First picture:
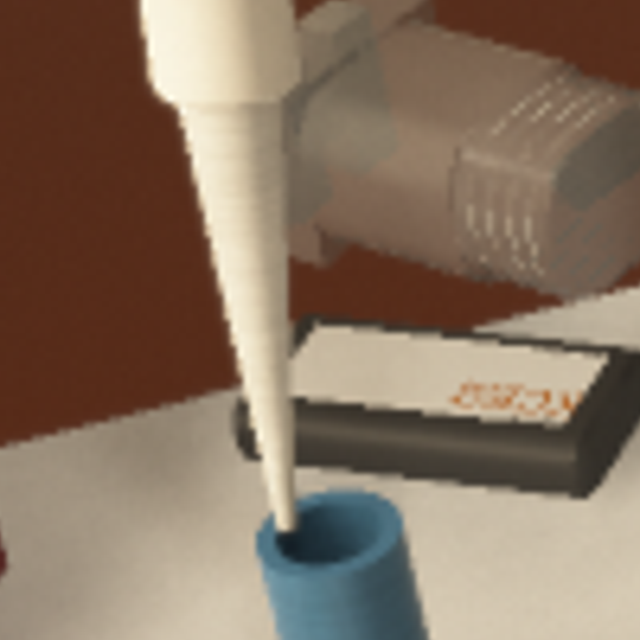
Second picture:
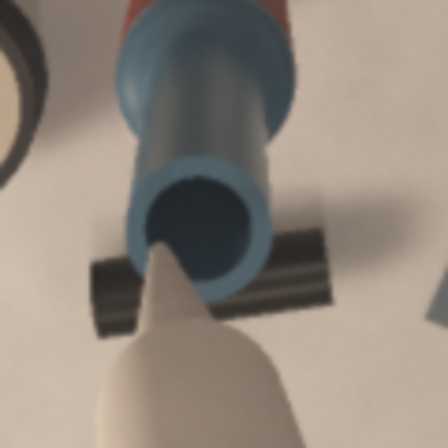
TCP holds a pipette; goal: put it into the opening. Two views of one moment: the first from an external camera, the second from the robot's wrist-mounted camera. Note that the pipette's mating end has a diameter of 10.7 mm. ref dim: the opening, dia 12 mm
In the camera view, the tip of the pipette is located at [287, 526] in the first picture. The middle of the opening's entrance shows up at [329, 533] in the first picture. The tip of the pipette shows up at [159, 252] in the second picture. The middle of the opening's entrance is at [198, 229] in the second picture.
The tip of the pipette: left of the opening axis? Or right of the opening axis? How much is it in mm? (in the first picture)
left, 4.2 mm
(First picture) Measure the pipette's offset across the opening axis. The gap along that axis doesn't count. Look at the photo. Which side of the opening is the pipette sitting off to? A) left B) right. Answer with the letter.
A
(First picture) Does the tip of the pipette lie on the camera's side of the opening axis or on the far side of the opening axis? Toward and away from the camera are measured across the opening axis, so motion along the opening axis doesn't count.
camera's side
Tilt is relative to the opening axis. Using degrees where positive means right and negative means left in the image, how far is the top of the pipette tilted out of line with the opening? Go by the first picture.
5°
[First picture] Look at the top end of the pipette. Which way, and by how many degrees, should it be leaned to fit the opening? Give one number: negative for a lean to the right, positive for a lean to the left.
+5°
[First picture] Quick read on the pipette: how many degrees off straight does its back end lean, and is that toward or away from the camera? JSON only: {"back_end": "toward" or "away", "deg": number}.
{"back_end": "away", "deg": 8}
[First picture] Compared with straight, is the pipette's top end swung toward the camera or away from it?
The top end is swung away from the camera.
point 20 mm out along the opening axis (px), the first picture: [293, 384]
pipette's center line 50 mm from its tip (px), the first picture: [229, 100]
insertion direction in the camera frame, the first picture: [0.05, 0.76, 0.65]
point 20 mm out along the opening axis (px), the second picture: [195, 304]
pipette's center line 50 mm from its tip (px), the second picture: [190, 406]
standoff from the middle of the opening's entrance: 3.0 mm
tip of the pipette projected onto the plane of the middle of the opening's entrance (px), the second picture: [161, 242]
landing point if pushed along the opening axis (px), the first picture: [292, 547]
